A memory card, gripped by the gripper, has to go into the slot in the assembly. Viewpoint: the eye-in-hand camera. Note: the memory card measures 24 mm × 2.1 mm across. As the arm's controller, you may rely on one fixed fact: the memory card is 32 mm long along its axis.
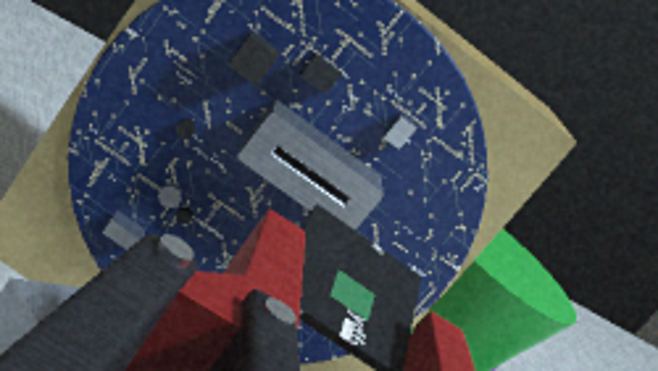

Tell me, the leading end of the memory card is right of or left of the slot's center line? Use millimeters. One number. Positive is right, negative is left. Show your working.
Leading end at x=366, y=243, slot at x=311, y=176
Gap along the axis ≈ 79.6 mm
Pushed straight in, it lands at x=355, y=123
Its miss has a component of 44.9 px right
Scale that way ≈ 3.76 px/mm
Offset = 44.9 / 3.76 = 11.9 mm
=> 11.9

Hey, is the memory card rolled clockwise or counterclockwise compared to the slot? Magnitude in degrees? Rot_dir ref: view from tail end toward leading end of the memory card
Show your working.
Across its leading end, its midline runs from x=313, y=206 to x=418, y=279
Matched to the slot, that would run from x=315, y=204 to x=416, y=281
So it's rolled about 3° counterclockwise
=> counterclockwise, 3°

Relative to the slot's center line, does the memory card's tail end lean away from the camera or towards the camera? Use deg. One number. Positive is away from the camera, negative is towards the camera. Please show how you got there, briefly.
If it were straight, the memory card would be seen about 24° from end-on
It's seen about 29° from end-on
Its tail end leans 29 - 24 = 5° away from the camera, so its leading end points towards the camera
=> 5

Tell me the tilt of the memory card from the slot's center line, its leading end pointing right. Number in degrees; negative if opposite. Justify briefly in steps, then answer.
Leading end at x=366, y=243
30 mm back along its center line: x=339, y=332
If it were straight, that would be at x=373, y=319
The difference has a component of 34.4 px left
At about 6.34 px/mm, that's 34.4 / 6.34 = 5.4 mm
Its tail end leans asin(5.4 / 30) = 10° that way, so its leading end points right
=> 10

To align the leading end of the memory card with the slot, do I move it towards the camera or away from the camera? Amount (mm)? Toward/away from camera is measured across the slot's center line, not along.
away, 14.5 mm

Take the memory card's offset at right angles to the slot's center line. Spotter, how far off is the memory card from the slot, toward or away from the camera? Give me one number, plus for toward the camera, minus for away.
+14.5 mm

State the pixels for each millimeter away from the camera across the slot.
3.5

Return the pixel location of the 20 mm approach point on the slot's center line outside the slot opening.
x=309, y=202

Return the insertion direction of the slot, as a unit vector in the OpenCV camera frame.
[-0.03, -0.35, 0.94]

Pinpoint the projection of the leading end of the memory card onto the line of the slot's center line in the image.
x=304, y=314
